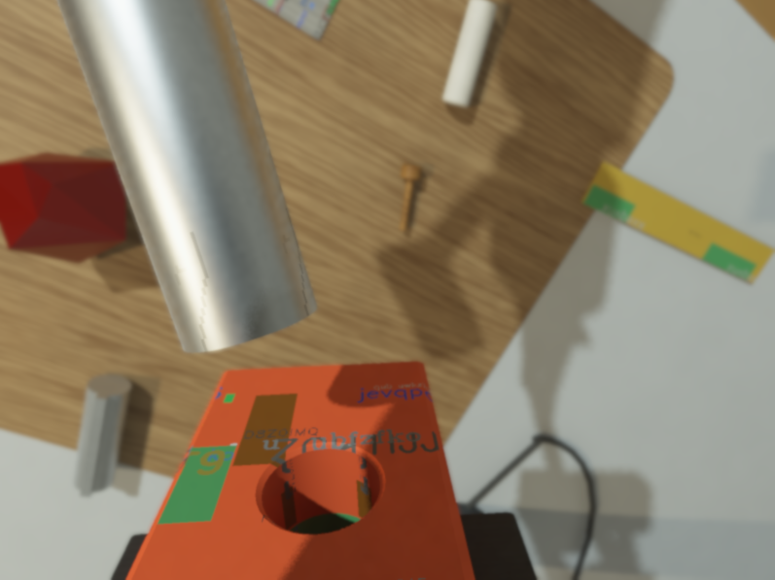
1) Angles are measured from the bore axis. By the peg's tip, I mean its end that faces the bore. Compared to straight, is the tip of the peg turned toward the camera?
Yes
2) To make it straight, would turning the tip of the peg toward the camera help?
No
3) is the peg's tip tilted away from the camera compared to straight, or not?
no
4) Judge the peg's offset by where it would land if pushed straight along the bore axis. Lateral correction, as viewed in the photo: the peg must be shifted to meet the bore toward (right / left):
Right
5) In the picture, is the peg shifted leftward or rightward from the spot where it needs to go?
It's shifted leftward.
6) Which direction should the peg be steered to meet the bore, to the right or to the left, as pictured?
It should be steered to the right.
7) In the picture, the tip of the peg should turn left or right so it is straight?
left
